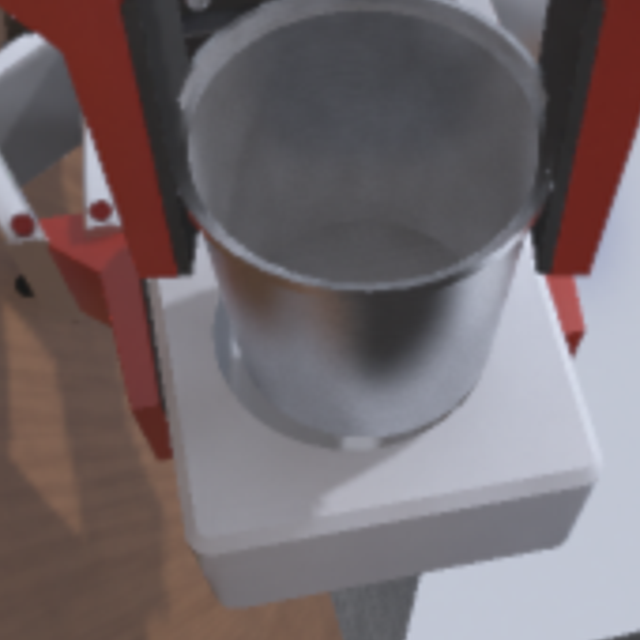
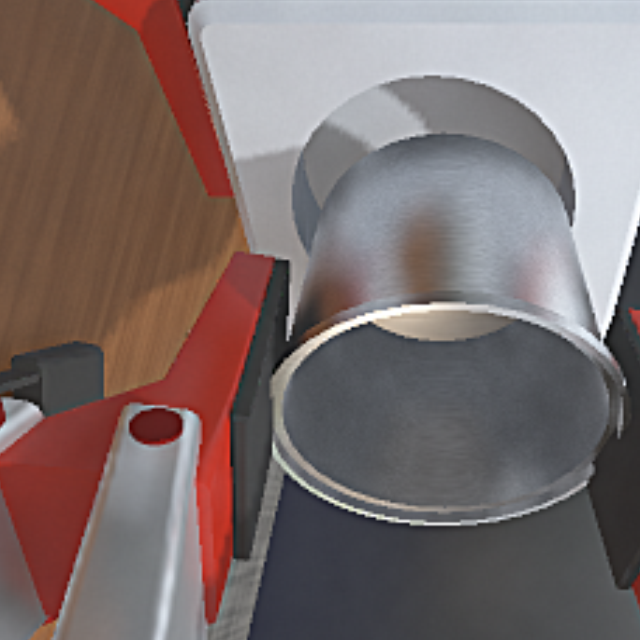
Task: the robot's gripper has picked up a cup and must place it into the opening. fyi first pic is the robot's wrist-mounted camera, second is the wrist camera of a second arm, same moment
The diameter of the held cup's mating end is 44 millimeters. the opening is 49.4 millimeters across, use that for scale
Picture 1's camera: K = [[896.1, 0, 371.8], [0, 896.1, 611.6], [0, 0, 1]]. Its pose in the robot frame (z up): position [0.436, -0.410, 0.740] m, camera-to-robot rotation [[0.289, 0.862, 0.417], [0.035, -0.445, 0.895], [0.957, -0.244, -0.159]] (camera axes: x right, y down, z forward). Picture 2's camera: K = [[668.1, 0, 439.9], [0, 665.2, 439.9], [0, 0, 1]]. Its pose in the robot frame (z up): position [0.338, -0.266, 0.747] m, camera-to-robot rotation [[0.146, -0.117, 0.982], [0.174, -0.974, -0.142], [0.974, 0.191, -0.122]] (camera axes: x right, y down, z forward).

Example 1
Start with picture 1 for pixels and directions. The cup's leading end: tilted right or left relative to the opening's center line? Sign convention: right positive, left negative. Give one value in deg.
0
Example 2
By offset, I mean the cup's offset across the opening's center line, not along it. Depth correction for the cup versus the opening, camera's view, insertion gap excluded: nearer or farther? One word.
farther
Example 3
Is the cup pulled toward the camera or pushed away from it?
pulled
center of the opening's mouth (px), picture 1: (352, 326)
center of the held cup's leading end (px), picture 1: (364, 323)
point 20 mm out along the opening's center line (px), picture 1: (349, 247)
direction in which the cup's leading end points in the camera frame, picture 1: [0.00, 0.32, 0.95]
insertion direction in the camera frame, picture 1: [0.00, 0.32, 0.95]
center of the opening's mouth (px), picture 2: (433, 219)
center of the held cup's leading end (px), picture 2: (443, 252)
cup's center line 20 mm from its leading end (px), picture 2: (444, 333)
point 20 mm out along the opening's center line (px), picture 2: (433, 296)
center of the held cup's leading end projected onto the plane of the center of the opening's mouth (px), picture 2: (443, 235)
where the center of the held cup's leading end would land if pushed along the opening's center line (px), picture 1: (365, 341)
